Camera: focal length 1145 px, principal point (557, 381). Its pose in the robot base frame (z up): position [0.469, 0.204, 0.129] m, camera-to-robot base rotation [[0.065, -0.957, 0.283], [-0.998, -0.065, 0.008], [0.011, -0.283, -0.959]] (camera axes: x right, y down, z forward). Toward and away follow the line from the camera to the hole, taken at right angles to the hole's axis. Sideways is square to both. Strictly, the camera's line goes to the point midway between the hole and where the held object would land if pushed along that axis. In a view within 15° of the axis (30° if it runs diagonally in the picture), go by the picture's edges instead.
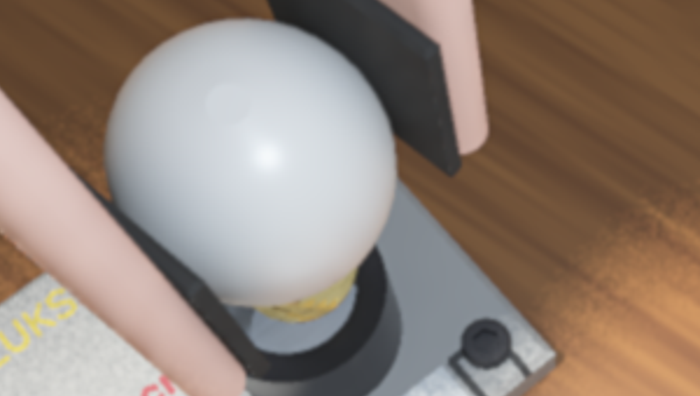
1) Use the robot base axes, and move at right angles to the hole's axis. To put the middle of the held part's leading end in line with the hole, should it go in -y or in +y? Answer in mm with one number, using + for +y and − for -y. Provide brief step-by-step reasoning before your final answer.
Move right ≈ -1.8 mm, along [0.57, -0.82, 0.00]
Move away from the camera ≈ -0.1 mm, along [0.82, 0.57, 0.00]
y: -1.8 × -0.82 + -0.1 × 0.57 = 1.4 mm
=> 1.4
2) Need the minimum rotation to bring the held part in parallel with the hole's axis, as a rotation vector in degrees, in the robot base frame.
[-5, 4, 0]
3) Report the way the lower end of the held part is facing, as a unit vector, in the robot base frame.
[0.07, 0.09, -0.99]
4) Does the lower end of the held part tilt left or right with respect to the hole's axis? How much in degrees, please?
left, 2 deg
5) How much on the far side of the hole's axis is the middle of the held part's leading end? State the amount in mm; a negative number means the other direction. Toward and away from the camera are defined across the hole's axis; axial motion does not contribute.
0.1
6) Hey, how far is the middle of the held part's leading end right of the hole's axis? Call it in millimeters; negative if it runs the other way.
1.8
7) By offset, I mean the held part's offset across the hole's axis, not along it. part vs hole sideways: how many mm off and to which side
1.8 mm, right
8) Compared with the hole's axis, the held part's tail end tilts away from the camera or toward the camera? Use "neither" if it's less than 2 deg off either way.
toward
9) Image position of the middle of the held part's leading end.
(297, 267)
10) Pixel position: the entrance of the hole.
(288, 289)
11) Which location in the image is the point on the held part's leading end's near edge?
(324, 316)
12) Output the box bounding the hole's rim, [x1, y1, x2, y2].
[221, 228, 355, 352]
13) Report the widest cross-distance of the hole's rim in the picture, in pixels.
135 px
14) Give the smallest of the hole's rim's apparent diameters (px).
122 px
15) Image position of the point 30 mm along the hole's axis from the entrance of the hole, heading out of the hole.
(204, 148)
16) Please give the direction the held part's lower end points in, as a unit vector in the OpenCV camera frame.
[-0.09, 0.21, 0.97]
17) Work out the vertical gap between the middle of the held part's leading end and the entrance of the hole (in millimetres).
3.5 mm
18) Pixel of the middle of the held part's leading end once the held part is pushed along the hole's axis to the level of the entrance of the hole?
(304, 280)
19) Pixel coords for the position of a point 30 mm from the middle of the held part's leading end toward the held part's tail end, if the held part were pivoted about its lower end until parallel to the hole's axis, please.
(212, 113)
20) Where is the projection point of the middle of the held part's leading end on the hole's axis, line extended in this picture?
(281, 276)
